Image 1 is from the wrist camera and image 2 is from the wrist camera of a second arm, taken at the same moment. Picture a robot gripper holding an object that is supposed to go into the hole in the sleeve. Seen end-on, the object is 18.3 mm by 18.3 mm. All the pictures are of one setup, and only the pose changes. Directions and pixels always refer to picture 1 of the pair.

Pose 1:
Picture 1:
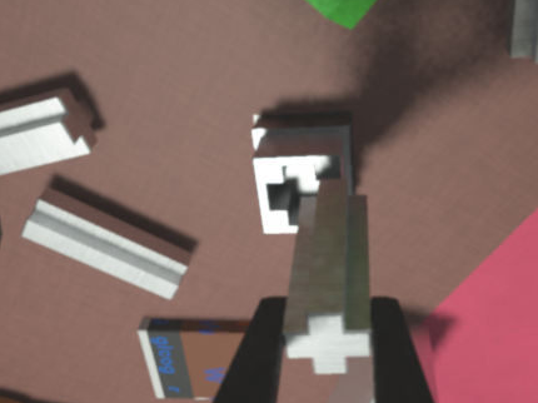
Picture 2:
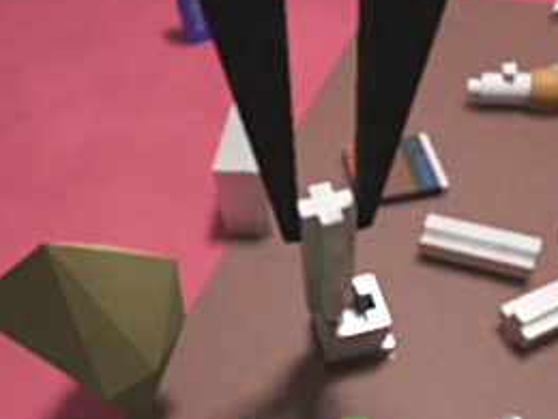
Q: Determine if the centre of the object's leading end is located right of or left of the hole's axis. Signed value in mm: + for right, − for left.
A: +10
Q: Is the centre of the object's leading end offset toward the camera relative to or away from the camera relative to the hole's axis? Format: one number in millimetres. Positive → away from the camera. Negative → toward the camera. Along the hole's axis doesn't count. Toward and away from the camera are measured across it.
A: -2
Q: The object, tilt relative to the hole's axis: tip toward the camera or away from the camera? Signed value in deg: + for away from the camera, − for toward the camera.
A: -4

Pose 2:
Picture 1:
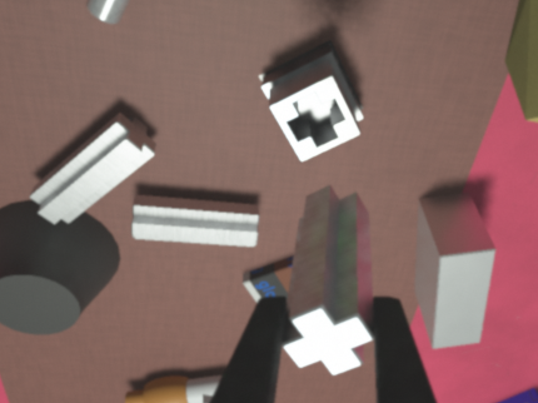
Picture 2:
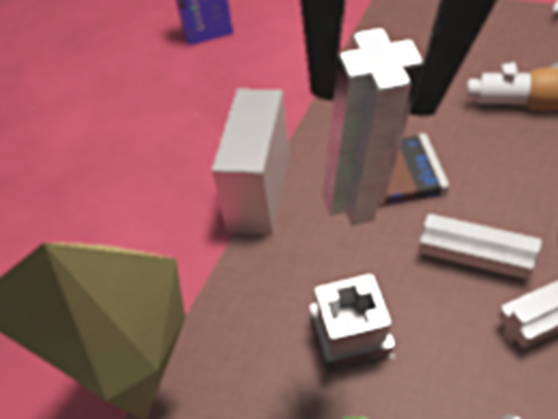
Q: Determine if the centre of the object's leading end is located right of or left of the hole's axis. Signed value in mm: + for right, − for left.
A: +2
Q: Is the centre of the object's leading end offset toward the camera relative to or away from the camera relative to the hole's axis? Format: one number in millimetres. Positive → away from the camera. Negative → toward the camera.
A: +1
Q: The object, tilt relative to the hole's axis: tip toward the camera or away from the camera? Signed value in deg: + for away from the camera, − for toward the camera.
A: +4

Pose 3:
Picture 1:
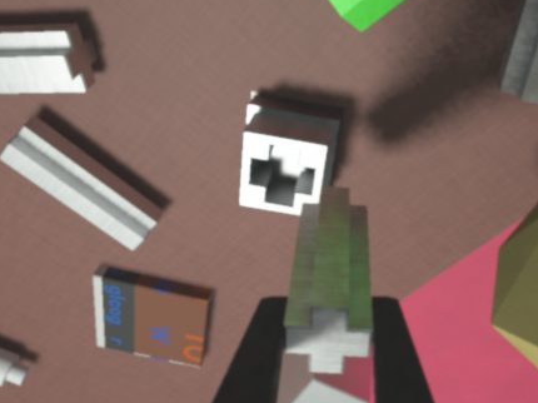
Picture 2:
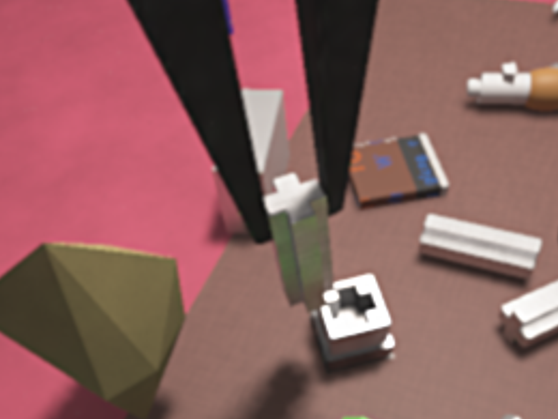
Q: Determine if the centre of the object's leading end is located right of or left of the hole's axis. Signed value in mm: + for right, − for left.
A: +18

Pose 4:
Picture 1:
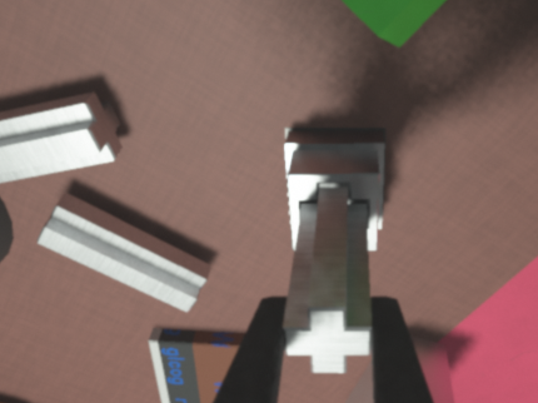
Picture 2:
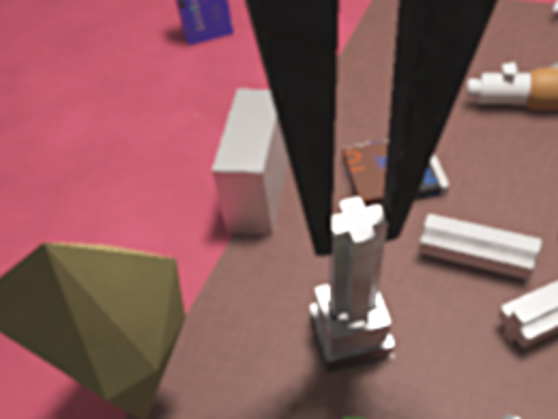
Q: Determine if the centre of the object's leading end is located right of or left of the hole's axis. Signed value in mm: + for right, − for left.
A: 0
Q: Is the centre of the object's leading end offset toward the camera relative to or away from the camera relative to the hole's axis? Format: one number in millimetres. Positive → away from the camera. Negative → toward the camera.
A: 0
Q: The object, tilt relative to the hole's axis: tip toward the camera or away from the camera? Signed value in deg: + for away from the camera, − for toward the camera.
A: 0

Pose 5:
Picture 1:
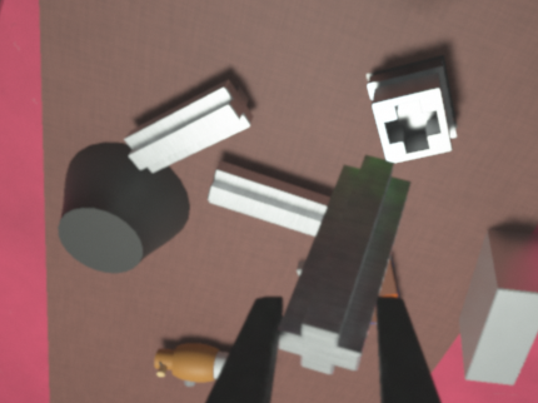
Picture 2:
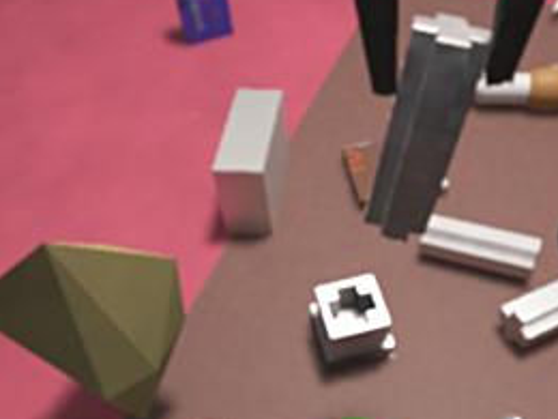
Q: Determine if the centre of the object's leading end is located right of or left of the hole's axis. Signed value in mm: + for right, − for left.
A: -10
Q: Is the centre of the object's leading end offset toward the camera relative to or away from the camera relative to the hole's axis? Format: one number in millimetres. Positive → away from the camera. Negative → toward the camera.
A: -13
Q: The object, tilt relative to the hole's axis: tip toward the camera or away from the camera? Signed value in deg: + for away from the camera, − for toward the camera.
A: -16

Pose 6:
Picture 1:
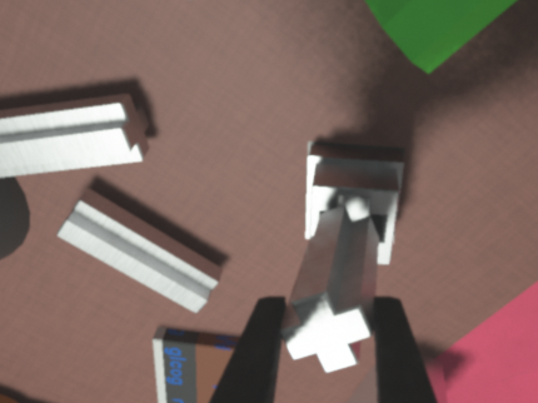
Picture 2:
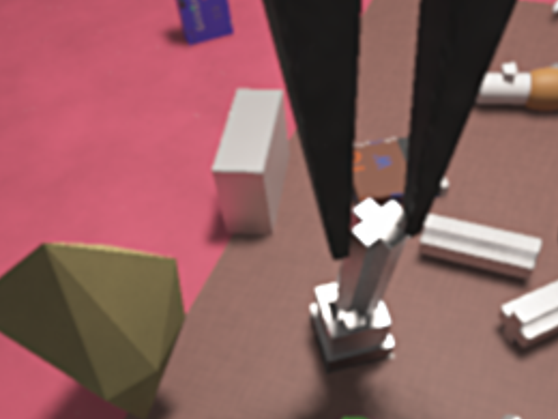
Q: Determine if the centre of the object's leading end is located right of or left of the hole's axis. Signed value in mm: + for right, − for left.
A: -2
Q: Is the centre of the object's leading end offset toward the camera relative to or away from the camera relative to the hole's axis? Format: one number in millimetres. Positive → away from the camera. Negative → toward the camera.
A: +1
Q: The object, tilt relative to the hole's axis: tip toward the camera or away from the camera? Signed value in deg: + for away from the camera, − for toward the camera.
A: +8
